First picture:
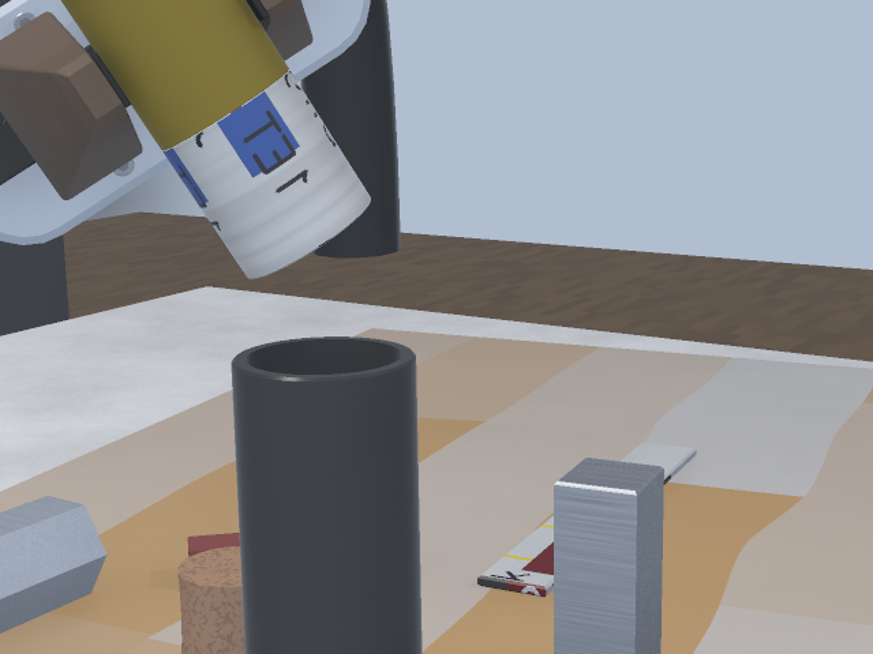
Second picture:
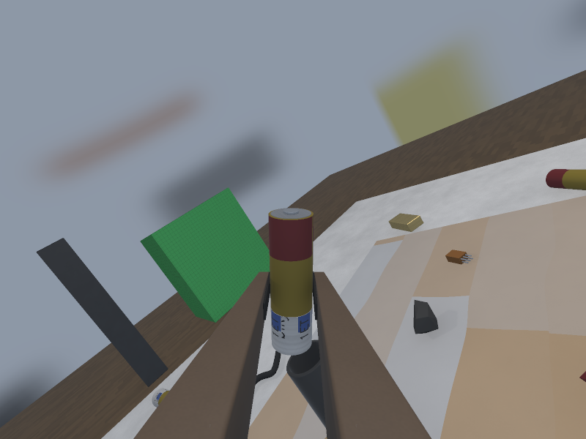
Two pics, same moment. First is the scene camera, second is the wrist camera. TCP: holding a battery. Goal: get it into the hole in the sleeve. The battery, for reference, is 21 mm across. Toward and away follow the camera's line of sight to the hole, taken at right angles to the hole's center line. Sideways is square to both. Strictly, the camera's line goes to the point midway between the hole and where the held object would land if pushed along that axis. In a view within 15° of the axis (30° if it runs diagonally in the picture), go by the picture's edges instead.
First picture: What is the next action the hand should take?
Swing the battery's top 31° to the right and 3° away from the viewer, pivoting on its bottom. Move the battery 1.4 mm to the right and 5.9 mm toward the viewer. Then push it straight in.
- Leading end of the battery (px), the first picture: (310, 239)
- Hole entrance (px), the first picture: (324, 356)
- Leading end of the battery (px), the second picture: (291, 341)
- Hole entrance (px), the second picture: (306, 357)
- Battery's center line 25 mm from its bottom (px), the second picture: (291, 299)
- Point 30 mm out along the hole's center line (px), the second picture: (277, 315)
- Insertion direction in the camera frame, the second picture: [0.51, 0.84, 0.20]
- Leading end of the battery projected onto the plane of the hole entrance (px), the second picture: (306, 364)
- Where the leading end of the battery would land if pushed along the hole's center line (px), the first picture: (313, 347)
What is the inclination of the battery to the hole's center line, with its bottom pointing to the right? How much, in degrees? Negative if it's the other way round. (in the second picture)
-28
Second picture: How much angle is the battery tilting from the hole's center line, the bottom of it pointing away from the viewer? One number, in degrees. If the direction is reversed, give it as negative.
14
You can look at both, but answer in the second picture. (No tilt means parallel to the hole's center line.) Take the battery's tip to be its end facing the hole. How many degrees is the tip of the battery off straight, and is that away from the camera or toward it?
14°, away from the camera
